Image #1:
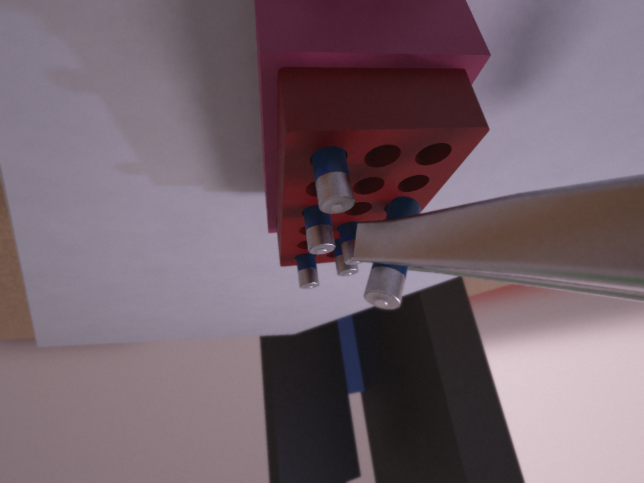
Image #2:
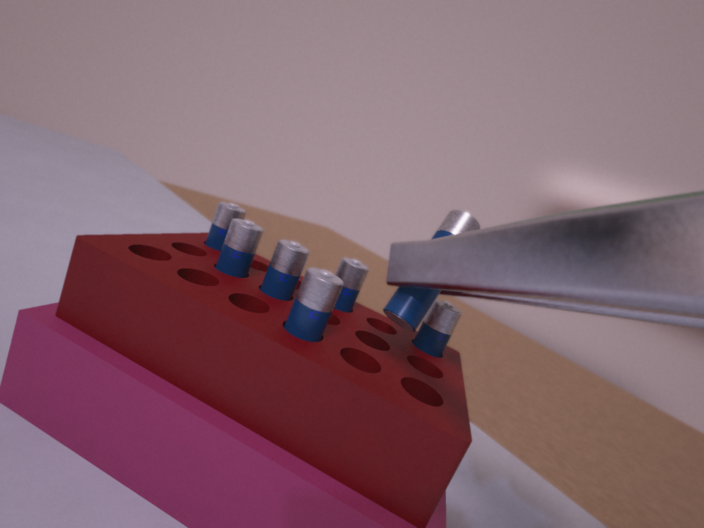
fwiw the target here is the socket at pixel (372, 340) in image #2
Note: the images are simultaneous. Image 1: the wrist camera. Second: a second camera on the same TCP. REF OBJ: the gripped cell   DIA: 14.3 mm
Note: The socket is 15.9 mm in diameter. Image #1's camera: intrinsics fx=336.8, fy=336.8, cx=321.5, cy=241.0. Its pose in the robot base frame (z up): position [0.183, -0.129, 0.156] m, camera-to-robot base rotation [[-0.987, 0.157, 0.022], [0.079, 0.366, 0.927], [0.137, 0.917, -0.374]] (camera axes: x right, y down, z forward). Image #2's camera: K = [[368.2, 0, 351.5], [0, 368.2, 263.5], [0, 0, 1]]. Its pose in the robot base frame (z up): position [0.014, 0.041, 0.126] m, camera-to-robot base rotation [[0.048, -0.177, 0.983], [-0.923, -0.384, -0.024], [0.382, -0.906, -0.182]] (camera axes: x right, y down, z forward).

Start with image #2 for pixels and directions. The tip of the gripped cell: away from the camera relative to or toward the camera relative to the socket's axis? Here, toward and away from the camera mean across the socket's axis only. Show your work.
Image #2: tip at (398, 321), socket at (372, 340)
Image #1: tip at (405, 206), socket at (368, 186)
Let g be the gap along the axis, d the offset away from image #2's camera, and s the offset to the right in image #2
s ≈ 6.0 mm
In image #2 it looks 10.4 mm out along the axis: 0.94 g + 0.34 d - 0.01 s = 10.4
In image #1 it looks 14.3 mm across the axis (right is positive): -0.94 d + 0.33 s = 14.3
Solving: g = 15.9 mm, d = -13.1 mm
So: Toward
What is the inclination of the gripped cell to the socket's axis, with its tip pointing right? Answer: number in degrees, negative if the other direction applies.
-9
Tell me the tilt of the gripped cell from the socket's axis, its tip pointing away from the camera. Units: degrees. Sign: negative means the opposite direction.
-28
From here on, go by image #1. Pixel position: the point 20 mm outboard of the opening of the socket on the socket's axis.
(376, 222)
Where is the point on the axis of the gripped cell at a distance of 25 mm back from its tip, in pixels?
(394, 249)
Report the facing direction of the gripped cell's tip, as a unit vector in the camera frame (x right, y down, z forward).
[0.31, -0.78, 0.54]
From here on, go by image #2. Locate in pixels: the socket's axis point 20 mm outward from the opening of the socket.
(391, 297)
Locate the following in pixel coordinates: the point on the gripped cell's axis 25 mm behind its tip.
(432, 268)
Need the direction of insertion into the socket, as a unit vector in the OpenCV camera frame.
[-0.38, 0.91, 0.18]
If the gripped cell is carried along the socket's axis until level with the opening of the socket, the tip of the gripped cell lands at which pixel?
(381, 357)
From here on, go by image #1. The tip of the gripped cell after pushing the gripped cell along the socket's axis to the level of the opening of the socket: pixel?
(397, 177)
